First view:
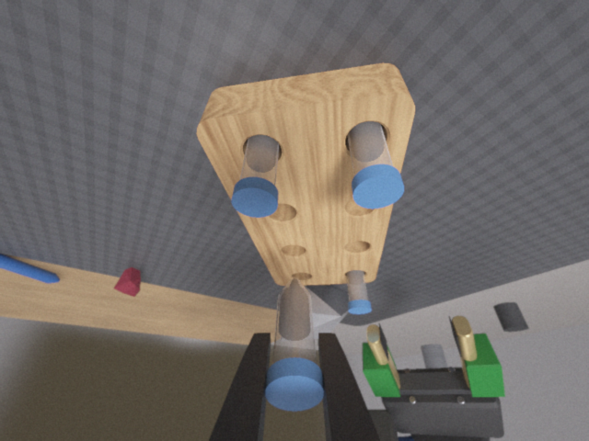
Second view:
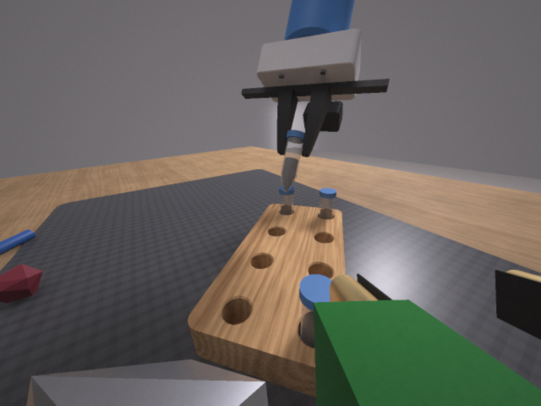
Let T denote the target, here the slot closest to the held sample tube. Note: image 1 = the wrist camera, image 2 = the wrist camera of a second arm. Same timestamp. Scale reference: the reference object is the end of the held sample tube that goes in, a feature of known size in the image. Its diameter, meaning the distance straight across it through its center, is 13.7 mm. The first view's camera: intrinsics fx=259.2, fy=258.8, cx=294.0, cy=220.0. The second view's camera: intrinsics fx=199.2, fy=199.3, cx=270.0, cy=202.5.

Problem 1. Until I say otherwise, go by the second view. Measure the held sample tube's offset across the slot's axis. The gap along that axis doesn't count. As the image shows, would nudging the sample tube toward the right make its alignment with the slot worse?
Yes
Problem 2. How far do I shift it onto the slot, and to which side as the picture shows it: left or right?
8.2 mm to the left
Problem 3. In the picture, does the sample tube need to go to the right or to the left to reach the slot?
It needs to go to the left.
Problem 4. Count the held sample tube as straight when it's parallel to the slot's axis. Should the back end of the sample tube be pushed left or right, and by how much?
Left, 11.6°
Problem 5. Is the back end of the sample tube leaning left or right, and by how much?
Right, 11.6°
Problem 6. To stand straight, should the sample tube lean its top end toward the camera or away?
toward
